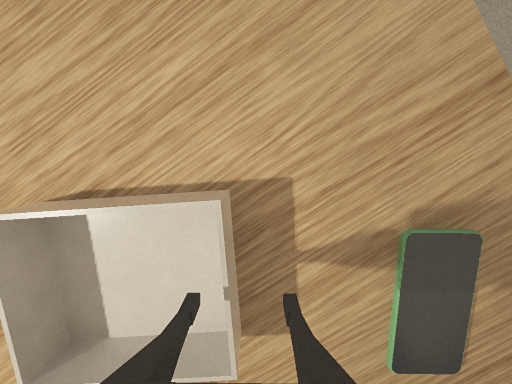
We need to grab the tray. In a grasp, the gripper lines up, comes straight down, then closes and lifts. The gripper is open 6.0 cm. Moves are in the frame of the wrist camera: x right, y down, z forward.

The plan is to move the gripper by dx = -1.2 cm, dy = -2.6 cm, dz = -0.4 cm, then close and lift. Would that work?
No

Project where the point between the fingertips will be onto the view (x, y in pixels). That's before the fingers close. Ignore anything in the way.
(224, 265)
